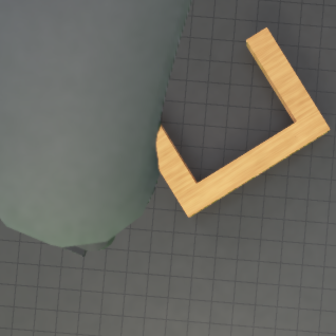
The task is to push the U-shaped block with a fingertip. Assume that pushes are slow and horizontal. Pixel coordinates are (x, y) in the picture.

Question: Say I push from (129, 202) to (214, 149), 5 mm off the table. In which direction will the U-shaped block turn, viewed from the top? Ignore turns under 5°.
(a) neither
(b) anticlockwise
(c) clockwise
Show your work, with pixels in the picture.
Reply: In the picture, it goes mostly right.
The center of mass is at (236, 136).
The push's line passes through the center of mass.
Pushing right, through the center of mass, slides it with almost no turn.
Answer: a
